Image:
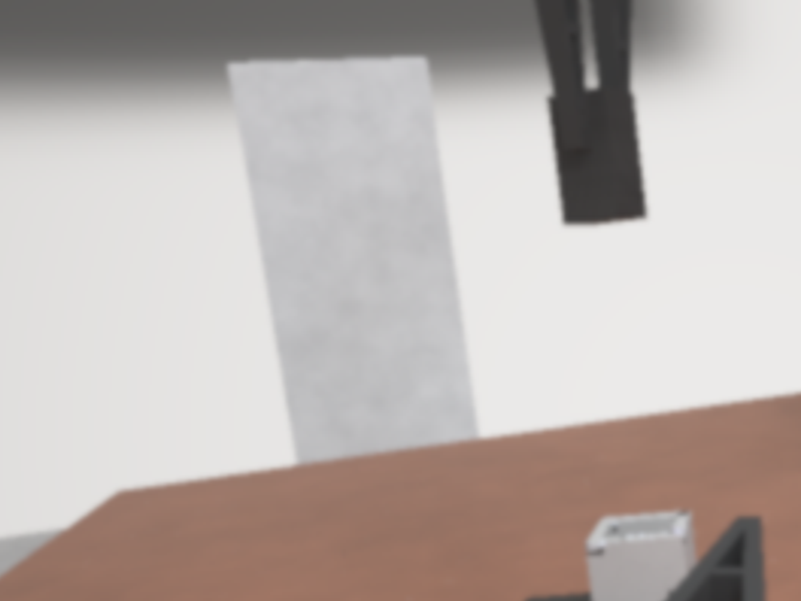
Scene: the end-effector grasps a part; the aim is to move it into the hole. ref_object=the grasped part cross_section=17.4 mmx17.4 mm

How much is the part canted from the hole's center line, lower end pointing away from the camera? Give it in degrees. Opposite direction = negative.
0

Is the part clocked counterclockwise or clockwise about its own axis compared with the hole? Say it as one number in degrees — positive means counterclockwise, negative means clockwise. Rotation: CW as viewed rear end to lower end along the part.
-21

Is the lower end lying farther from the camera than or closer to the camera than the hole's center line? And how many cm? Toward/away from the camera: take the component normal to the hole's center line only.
Can't tell exactly from this view: probably between 0.8 cm closer and 0.8 cm farther. I'd look again from closer, or from another side.
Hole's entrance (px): (640,525)
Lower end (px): (606,222)
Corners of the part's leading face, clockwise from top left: (562,226), (618,219), (648,219), (595,225)
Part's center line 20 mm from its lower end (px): (597,148)
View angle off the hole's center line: 76 degrees
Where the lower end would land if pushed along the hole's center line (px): (641,525)
